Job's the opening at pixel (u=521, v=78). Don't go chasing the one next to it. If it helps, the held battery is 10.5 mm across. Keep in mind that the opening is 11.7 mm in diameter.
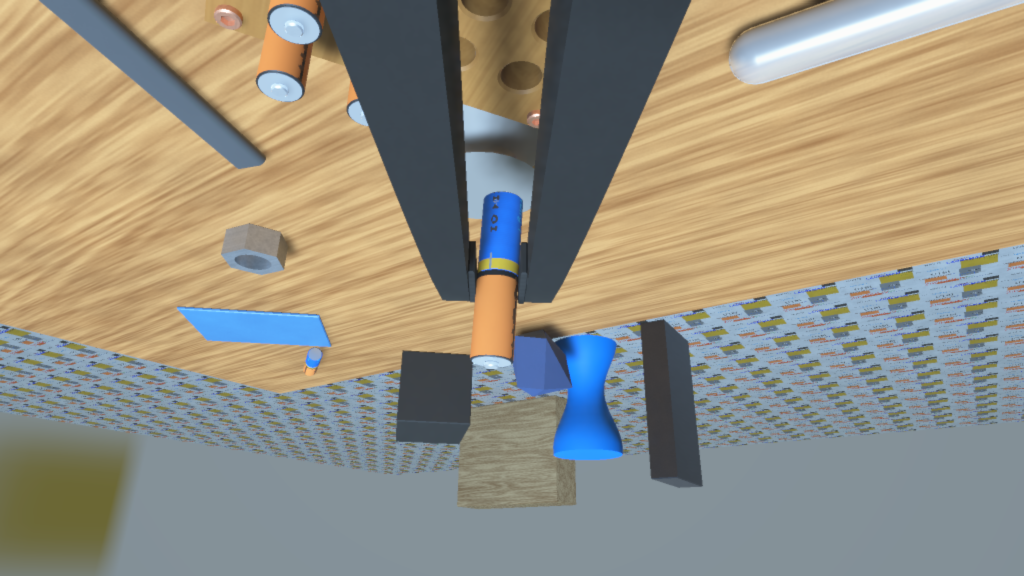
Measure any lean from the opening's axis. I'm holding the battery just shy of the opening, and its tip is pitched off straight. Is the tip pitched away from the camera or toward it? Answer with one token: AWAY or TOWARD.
TOWARD
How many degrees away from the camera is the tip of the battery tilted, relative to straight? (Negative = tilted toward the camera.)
-2°
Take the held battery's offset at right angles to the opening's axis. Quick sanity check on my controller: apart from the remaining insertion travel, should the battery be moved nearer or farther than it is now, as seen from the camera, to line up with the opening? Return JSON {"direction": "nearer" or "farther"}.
{"direction": "nearer"}
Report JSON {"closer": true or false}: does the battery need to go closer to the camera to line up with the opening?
{"closer": true}
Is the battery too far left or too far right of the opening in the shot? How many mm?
Left, 4 mm
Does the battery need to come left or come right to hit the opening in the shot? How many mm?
Right, 4 mm
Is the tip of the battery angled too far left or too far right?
Too far right
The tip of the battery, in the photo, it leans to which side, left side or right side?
right
